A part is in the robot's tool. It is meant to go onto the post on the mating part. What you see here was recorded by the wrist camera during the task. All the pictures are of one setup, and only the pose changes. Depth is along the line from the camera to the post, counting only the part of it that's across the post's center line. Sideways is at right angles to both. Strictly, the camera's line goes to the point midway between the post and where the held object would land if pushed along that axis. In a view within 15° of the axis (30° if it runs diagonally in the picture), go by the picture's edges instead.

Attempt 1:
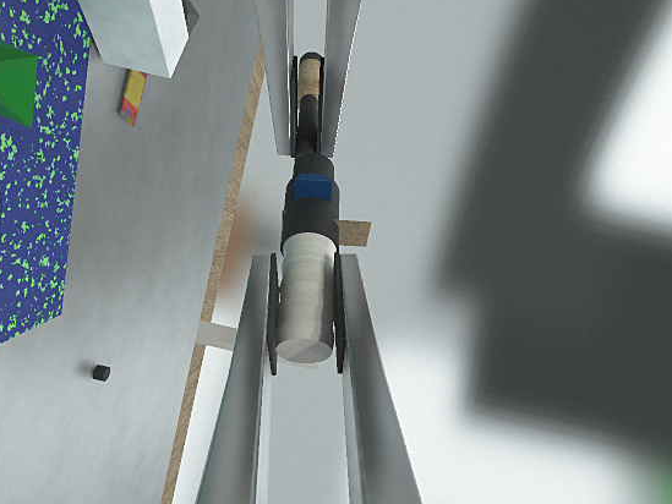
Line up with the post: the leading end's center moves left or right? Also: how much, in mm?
Left, 3.2 mm
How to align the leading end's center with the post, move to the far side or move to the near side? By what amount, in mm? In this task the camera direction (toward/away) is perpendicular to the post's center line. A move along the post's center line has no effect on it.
Far side, 1.3 mm
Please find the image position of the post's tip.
(305, 161)
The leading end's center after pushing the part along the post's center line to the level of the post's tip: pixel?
(314, 158)

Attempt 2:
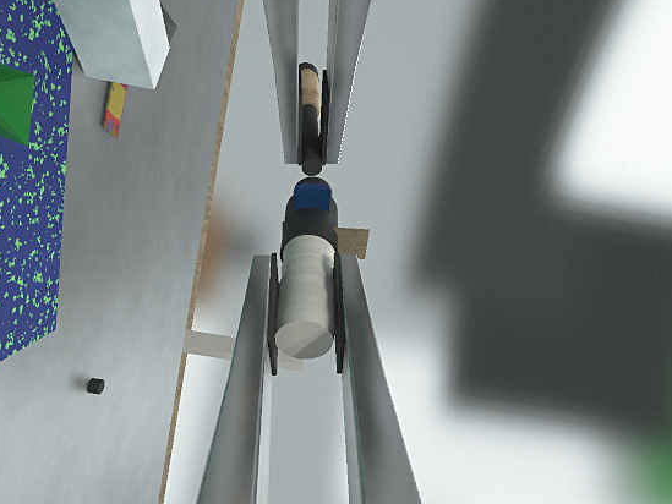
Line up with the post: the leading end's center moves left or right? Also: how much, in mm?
Right, 0.2 mm
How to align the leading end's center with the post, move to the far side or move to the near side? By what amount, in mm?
Near side, 2.0 mm
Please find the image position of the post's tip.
(311, 168)
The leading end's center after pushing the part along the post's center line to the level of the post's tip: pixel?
(311, 172)

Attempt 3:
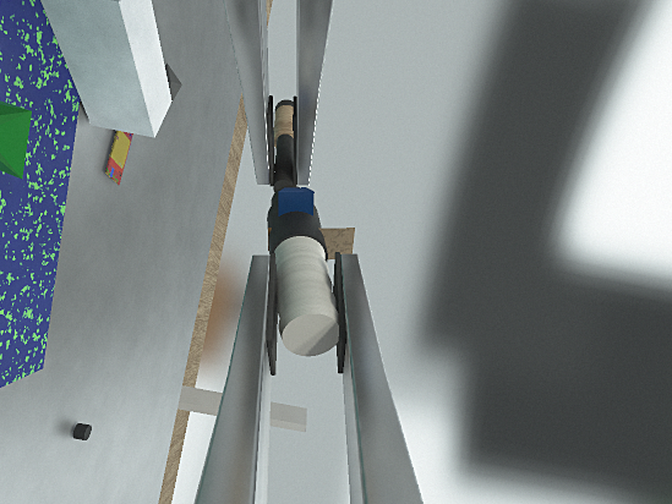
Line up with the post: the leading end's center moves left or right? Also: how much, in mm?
Left, 2.9 mm
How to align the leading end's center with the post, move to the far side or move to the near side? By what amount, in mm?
Far side, 1.5 mm
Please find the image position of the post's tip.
(283, 188)
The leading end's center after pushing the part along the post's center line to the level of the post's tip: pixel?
(290, 185)

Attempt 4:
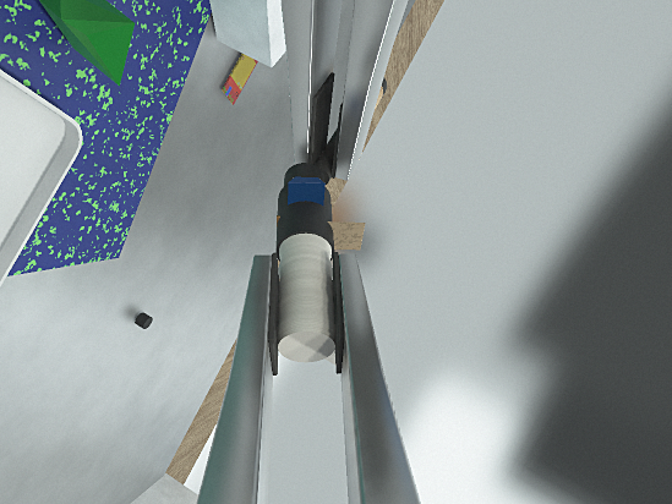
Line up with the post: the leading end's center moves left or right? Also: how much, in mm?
Right, 4.0 mm
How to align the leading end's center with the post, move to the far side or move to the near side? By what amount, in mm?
Near side, 2.3 mm
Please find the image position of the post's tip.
(319, 176)
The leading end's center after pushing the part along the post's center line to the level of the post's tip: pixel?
(306, 174)

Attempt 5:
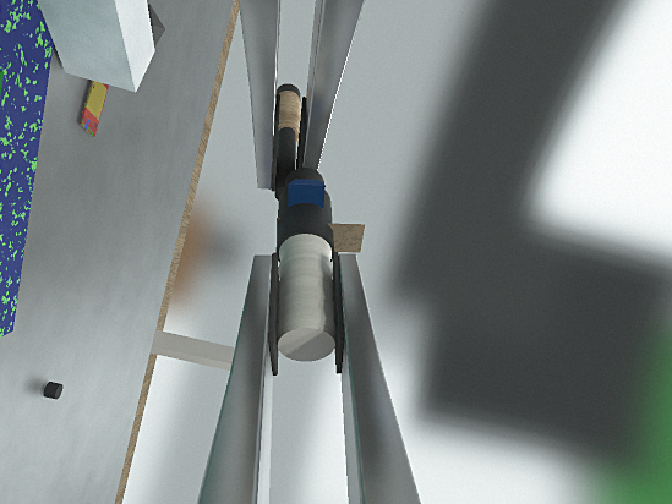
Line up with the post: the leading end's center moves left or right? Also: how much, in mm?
Left, 6.9 mm
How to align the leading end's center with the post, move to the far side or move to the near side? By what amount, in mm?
Far side, 5.3 mm
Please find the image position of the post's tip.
(285, 194)
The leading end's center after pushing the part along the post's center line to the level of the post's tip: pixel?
(304, 183)

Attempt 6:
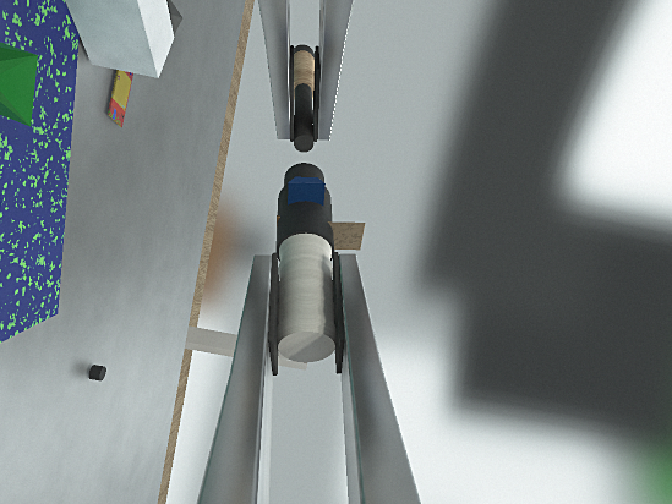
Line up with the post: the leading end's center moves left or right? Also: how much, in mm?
0.0 mm
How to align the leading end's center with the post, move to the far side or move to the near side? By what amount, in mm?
0.0 mm
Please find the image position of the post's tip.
(303, 143)
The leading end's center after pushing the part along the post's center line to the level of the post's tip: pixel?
(303, 143)

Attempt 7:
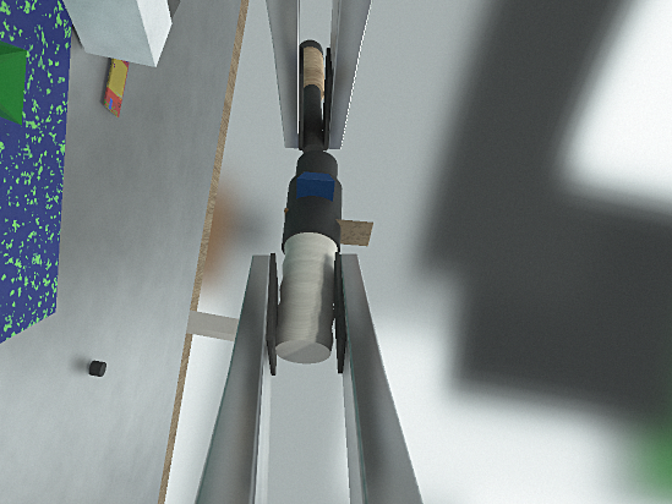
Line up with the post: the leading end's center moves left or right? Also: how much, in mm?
Left, 1.2 mm
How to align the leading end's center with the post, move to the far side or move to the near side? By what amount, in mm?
Far side, 0.9 mm
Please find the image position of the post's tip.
(313, 153)
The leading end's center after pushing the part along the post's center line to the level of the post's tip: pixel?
(316, 150)
